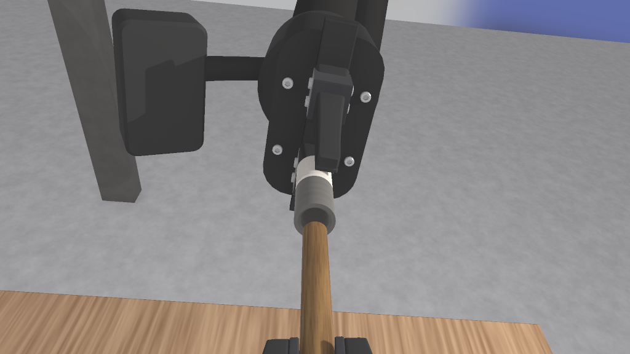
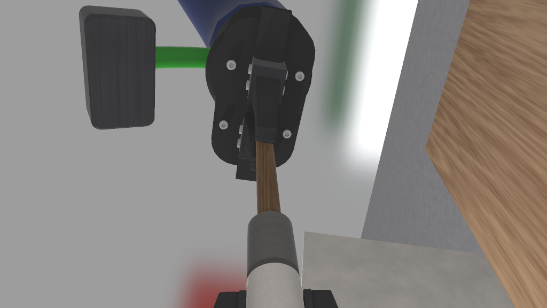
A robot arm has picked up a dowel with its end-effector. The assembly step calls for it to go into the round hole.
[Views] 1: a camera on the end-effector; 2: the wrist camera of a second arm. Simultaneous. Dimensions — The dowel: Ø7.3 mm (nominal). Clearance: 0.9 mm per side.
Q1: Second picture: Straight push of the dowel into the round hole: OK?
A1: Yes. It's lined up and straight, so slide it straight in.
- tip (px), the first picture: [314, 231]
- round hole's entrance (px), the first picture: [314, 221]
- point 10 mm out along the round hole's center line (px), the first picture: [315, 240]
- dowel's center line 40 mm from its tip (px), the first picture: [316, 341]
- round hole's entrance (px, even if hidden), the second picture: [270, 229]
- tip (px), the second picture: [269, 217]
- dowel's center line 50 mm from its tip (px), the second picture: [264, 143]
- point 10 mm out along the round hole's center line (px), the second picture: [268, 208]
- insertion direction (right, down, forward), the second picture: [0.05, 0.47, -0.88]
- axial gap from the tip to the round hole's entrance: 0.0054 m
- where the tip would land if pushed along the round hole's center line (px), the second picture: [270, 229]
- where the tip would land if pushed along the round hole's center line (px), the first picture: [314, 221]
